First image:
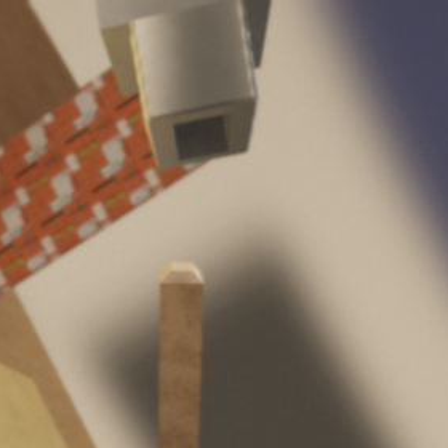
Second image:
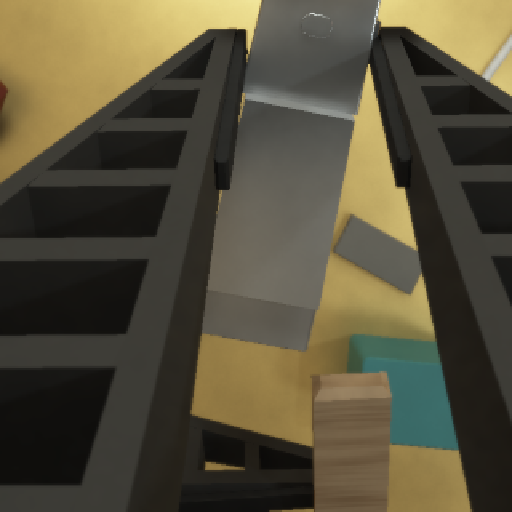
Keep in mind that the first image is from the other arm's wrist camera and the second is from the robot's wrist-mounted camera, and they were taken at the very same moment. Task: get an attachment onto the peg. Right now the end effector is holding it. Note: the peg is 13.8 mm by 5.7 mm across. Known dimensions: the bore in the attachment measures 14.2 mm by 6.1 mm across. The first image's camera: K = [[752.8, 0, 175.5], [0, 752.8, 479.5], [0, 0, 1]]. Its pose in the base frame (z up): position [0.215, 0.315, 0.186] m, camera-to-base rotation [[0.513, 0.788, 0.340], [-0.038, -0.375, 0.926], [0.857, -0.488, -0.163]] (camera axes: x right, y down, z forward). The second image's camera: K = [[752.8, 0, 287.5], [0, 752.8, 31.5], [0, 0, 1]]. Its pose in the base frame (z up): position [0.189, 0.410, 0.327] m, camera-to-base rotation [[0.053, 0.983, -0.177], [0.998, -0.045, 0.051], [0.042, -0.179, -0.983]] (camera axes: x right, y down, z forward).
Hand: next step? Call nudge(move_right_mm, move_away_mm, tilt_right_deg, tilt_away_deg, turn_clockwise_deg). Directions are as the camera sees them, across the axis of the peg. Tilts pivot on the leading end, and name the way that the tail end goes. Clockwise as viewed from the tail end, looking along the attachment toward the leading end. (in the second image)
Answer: nudge(17.5, 2.4, -13, -12, -2)

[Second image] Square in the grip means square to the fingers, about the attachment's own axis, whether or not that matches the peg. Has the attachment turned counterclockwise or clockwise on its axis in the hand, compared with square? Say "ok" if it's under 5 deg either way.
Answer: ok
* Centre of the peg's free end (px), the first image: (181, 266)
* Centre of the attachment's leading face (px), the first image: (202, 138)
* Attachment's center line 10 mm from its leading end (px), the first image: (187, 44)
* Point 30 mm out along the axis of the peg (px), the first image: (186, 22)
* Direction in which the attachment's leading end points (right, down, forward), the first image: [0.18, 0.97, 0.14]
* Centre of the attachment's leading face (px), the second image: (249, 322)
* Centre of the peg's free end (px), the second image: (350, 380)
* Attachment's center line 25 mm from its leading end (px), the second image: (279, 184)
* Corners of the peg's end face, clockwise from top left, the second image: (319, 375), (380, 372), (382, 385), (321, 388)
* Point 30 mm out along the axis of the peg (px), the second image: (352, 242)
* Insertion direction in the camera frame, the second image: [0.02, 0.93, 0.37]
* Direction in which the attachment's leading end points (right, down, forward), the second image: [-0.21, 0.96, 0.17]
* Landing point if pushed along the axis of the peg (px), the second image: (252, 393)
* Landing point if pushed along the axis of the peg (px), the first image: (198, 282)

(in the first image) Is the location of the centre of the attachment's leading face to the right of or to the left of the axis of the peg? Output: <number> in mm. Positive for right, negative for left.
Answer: 2.3

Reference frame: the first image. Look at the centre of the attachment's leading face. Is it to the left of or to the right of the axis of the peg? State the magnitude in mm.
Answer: Right, 2.3 mm
